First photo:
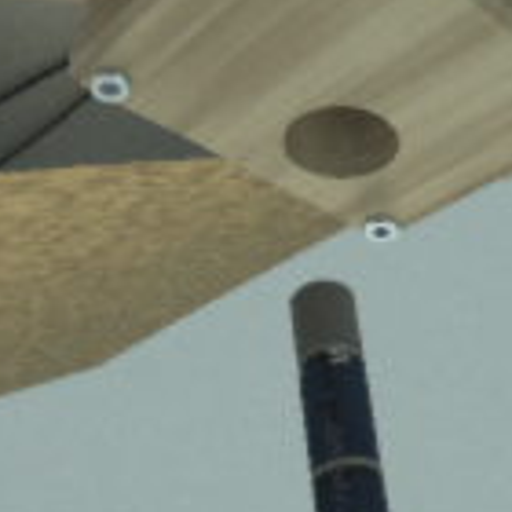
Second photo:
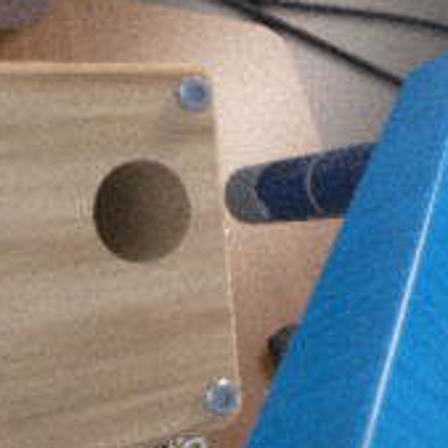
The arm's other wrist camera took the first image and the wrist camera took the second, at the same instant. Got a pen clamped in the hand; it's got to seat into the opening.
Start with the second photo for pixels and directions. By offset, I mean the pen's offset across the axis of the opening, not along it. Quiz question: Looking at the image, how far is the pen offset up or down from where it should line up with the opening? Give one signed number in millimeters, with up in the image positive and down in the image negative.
+1 mm
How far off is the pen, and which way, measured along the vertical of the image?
1 mm toward the top
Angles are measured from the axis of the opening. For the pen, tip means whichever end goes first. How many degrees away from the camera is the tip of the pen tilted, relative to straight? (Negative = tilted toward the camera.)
10°
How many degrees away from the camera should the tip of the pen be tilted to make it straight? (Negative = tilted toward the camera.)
-10°
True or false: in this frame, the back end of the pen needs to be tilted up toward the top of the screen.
False
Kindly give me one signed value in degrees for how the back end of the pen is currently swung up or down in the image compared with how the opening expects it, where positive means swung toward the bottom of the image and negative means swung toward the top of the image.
-2°
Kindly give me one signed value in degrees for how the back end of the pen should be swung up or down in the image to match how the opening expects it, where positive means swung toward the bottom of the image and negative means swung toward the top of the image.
+2°
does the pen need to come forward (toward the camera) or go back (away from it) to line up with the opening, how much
forward, 5 mm
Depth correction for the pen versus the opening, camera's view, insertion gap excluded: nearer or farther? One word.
nearer
